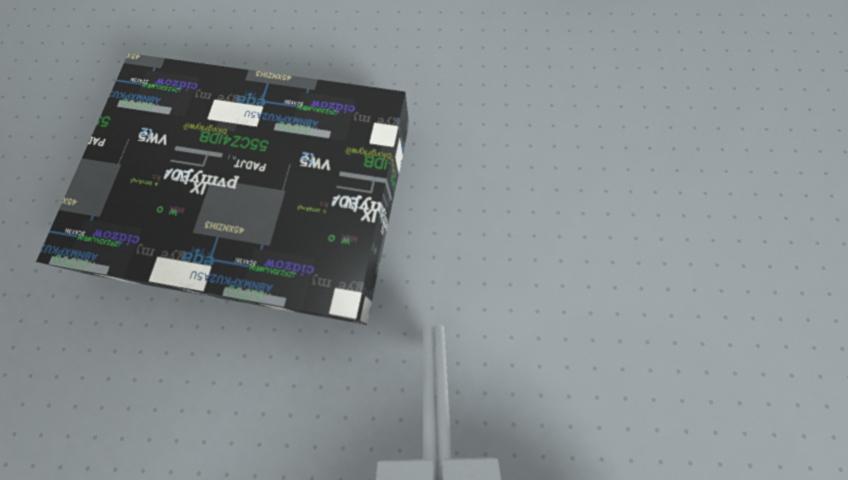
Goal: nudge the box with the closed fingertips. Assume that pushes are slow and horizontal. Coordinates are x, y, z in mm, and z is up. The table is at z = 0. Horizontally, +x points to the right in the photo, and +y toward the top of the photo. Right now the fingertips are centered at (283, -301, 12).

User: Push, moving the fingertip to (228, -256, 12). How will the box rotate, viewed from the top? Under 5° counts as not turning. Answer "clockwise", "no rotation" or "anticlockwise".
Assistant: no rotation
